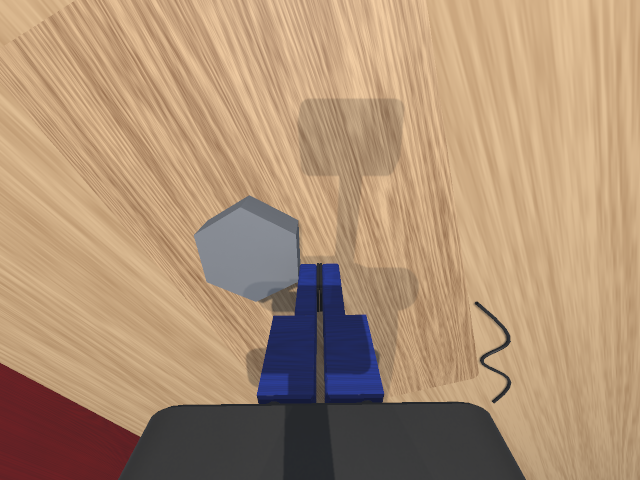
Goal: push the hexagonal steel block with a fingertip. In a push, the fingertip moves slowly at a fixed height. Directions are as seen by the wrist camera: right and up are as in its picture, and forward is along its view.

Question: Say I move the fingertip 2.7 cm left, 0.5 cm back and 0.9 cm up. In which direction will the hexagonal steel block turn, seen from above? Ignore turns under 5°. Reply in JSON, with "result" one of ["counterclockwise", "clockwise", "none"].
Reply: {"result": "none"}

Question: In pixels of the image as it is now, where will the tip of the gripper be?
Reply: [282, 262]

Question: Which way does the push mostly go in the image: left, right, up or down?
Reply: left

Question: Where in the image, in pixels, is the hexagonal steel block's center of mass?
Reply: [252, 251]

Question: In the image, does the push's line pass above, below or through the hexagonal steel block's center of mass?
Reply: Through it

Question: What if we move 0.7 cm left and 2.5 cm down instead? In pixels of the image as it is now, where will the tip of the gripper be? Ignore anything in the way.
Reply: [309, 306]

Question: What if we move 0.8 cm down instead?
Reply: [319, 284]
